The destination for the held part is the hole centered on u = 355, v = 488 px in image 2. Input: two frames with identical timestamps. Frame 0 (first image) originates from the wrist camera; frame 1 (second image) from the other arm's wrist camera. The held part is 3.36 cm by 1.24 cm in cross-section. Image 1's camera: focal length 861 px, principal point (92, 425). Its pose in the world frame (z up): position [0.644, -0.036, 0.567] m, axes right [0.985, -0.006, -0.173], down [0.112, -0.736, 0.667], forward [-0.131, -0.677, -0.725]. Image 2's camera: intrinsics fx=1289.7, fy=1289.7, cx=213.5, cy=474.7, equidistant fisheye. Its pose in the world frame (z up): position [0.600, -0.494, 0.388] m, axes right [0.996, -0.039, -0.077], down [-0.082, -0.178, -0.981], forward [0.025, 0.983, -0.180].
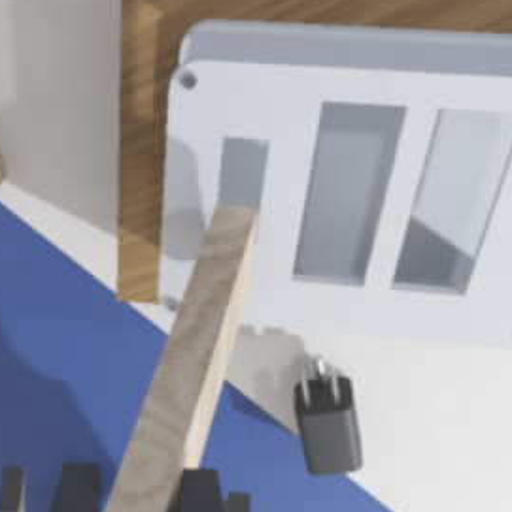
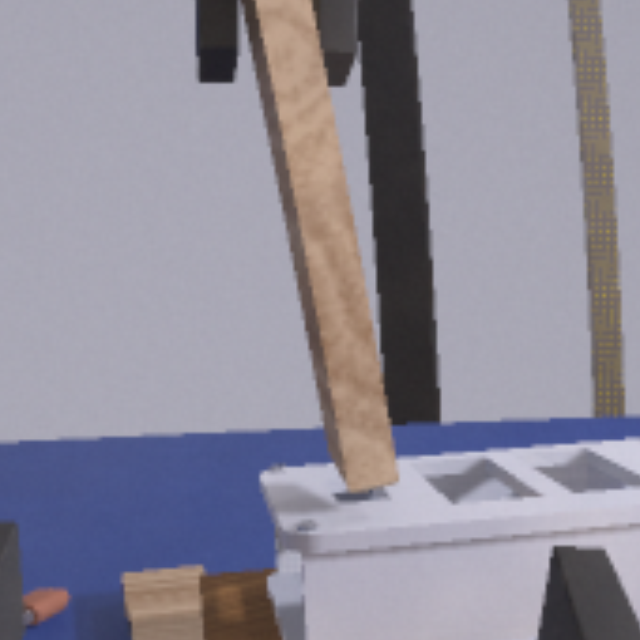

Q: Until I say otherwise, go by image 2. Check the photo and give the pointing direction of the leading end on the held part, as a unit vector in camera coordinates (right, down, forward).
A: [0.20, 0.94, 0.29]

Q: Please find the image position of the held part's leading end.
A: (363, 470)

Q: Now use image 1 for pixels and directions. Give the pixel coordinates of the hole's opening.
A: (239, 192)

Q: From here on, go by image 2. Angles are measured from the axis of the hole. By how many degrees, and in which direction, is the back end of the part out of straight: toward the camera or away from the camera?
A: 7°, toward the camera

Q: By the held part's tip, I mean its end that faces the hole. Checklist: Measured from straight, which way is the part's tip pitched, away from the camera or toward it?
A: The tip is pitched 7° away from the camera.

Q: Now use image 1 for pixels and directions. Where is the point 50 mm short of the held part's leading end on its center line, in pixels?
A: (198, 357)

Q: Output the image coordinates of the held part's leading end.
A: (233, 249)

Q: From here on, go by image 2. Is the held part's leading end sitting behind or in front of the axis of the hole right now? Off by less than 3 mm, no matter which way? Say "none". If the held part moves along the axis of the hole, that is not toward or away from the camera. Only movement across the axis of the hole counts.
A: in front

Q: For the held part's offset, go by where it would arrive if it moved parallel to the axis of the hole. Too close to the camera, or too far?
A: Too close.

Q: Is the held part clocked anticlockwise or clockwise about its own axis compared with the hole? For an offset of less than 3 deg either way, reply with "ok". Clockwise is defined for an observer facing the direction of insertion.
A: ok

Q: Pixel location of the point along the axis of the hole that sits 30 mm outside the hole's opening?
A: (348, 375)

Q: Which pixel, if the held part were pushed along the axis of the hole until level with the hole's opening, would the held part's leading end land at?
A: (364, 499)

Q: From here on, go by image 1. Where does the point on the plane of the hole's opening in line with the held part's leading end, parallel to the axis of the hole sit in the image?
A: (234, 237)

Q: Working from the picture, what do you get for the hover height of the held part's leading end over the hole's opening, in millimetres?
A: 7.4 mm

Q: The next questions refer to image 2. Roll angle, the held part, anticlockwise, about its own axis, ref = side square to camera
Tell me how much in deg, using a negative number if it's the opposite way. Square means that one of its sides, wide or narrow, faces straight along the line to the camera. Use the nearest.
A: 7

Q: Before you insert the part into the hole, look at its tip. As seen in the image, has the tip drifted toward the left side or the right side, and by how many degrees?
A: The right side, 6 degrees

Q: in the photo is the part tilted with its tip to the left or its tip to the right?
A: right

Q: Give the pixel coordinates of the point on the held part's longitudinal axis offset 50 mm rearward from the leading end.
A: (328, 277)

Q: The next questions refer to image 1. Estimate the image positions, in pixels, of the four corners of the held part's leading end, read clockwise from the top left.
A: (221, 204), (254, 209), (244, 291), (214, 286)

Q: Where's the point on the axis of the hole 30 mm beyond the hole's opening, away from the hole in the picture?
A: (234, 243)

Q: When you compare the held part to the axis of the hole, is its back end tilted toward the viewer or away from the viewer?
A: away

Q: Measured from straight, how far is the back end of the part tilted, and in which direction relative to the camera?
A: 6°, away from the camera
